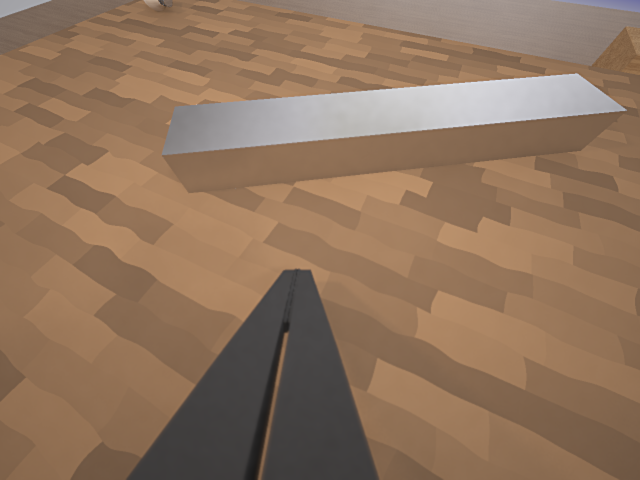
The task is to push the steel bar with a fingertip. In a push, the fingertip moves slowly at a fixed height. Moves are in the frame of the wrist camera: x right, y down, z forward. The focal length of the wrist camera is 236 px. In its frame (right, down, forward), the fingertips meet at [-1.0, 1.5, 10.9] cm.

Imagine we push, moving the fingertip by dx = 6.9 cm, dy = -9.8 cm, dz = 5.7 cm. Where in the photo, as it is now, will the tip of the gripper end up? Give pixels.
[404, 121]

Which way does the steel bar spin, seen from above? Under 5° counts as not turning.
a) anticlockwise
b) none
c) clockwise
b
